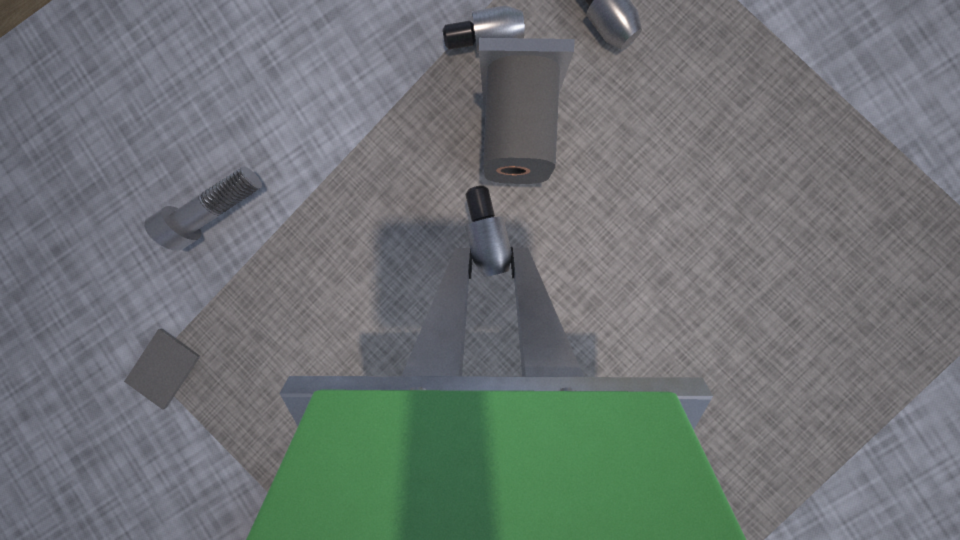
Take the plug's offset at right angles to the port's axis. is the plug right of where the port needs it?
no
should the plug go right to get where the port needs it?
yes
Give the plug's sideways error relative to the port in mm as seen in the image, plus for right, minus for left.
-15 mm
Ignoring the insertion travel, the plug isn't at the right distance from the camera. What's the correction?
Bring it closer to the camera.
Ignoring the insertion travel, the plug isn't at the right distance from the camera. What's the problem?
It's too far from the camera.
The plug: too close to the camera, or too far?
Too far
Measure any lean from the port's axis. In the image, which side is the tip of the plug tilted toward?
Left
